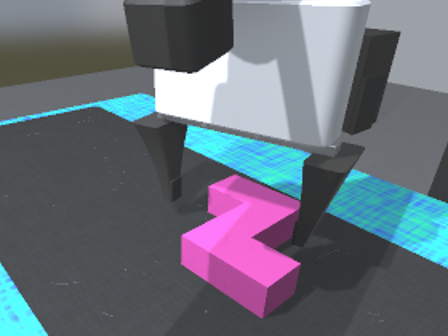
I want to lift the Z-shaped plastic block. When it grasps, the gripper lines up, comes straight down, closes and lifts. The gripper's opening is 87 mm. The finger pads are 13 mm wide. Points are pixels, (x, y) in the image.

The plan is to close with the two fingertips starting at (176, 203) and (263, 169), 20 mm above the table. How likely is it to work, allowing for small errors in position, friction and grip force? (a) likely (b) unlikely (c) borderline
c
